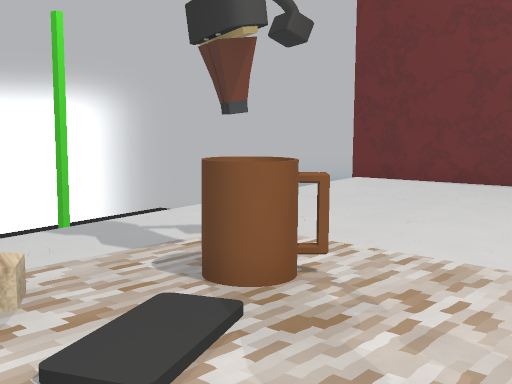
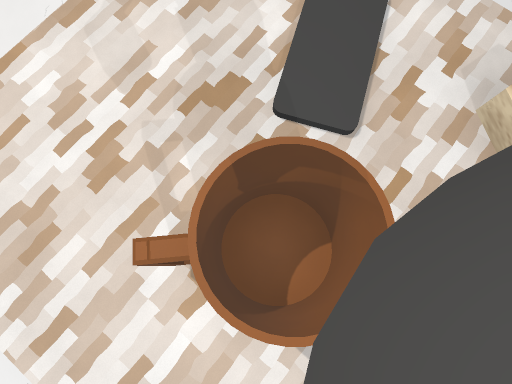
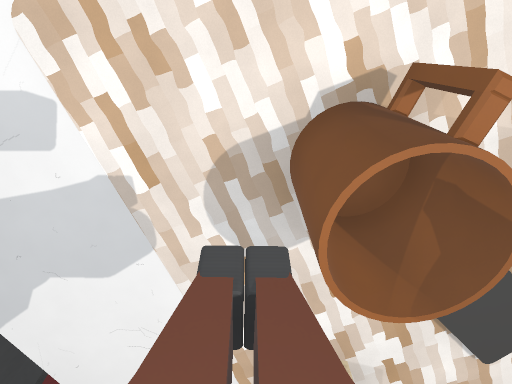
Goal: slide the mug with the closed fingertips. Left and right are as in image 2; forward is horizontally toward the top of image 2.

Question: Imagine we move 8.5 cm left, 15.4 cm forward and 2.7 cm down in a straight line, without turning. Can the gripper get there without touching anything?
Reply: Yes.
